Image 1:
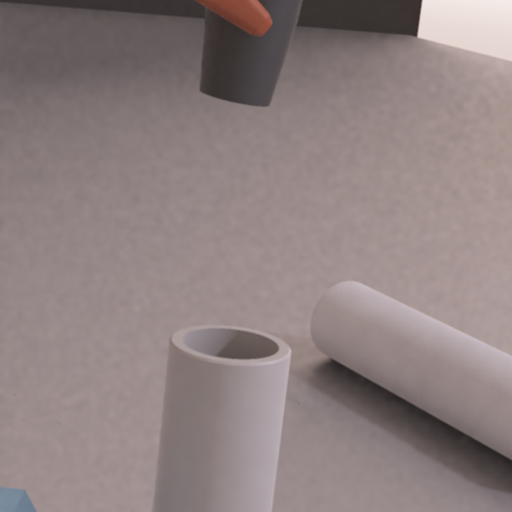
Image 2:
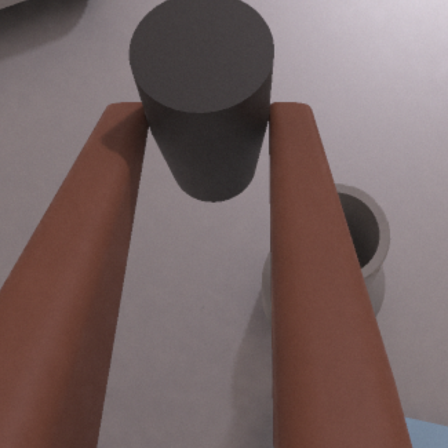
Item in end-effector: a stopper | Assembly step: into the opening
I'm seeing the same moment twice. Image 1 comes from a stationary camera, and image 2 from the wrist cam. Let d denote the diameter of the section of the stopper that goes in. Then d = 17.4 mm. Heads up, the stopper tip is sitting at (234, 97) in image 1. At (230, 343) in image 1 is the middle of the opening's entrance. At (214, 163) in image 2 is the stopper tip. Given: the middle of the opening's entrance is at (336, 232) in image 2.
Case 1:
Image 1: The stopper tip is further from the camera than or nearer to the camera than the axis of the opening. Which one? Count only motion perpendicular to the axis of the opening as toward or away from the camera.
further

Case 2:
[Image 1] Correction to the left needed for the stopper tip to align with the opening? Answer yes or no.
no
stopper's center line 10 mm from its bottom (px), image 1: (245, 46)
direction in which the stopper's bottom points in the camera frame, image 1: [-0.23, 0.94, 0.24]
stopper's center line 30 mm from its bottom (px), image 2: (203, 61)
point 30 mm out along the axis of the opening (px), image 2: (350, 184)
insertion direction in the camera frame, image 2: [0.01, 0.41, 0.91]
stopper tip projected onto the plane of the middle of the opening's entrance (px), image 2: (226, 235)
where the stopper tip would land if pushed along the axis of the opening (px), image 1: (212, 306)
